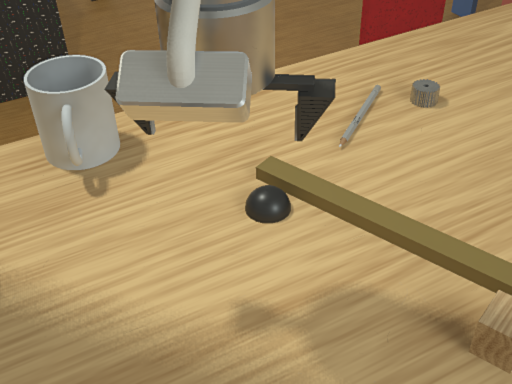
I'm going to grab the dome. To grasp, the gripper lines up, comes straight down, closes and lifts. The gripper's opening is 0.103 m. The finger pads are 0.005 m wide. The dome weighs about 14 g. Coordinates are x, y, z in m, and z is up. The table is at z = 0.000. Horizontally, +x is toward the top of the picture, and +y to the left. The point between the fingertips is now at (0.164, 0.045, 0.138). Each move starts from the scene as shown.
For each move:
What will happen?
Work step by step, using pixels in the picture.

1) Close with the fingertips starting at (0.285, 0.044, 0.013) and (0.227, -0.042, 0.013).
Open fingertips: (236, 172) and (326, 208)
Their height above the table: 0.013 m
Way in: clear.
The fingers overlap it by 0.005 m from their tips.
They meet a corner or a slope.
That's too steep for friction to hold.
Answer: It slips out as the fingers close.

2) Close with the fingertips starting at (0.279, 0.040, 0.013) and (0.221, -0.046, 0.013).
Open fingertips: (240, 177) and (331, 213)
Their height above the table: 0.013 m
Way in: clear.
The fingers overlap it by 0.007 m from their tips.
They meet a corner or a slope.
That's too steep for friction to hold.
Answer: It slips out as the fingers close.
